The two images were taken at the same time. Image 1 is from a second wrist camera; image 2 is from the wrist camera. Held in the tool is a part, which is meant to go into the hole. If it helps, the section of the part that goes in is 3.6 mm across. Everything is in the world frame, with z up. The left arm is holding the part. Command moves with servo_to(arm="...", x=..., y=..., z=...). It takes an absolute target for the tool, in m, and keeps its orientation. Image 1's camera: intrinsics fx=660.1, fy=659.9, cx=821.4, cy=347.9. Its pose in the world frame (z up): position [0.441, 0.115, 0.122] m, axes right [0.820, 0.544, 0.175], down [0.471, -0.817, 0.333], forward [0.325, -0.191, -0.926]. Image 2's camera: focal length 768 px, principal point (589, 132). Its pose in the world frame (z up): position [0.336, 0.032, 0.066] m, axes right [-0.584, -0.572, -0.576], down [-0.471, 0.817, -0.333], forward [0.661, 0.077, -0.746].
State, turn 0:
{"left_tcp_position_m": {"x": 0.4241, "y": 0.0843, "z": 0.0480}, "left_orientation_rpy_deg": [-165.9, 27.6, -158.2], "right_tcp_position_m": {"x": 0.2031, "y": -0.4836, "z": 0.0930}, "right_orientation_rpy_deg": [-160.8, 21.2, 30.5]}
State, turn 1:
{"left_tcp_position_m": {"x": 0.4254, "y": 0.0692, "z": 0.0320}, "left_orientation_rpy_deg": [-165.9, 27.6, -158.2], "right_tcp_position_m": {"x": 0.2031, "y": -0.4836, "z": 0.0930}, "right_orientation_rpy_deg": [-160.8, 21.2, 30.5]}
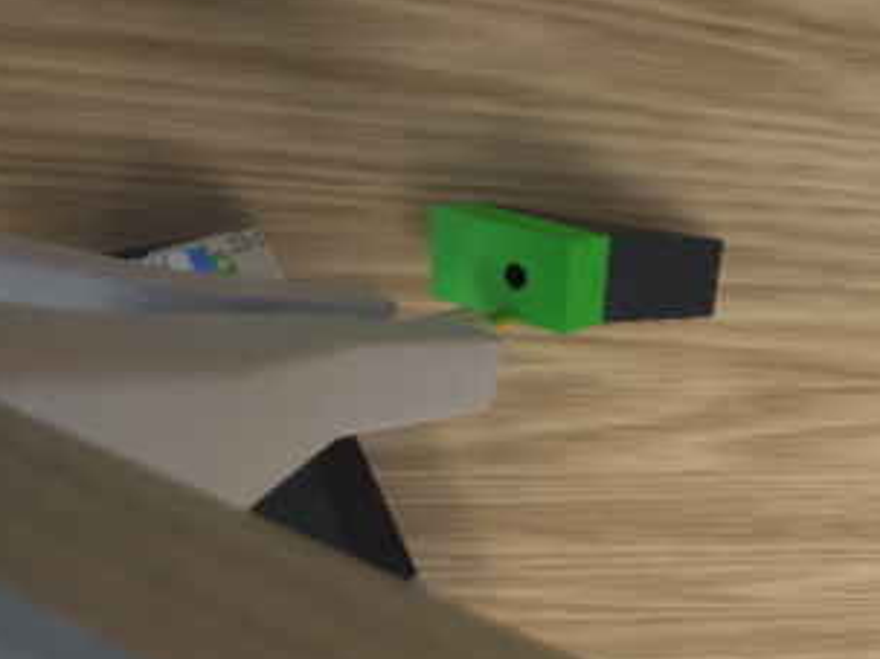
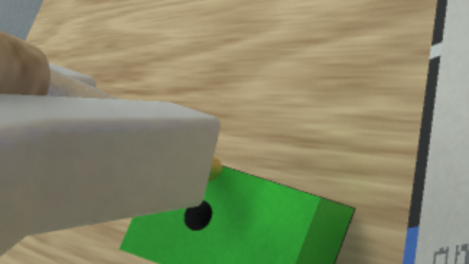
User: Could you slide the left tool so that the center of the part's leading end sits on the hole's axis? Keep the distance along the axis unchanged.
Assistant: servo_to(arm="left", x=0.4228, y=0.0749, z=0.0319)
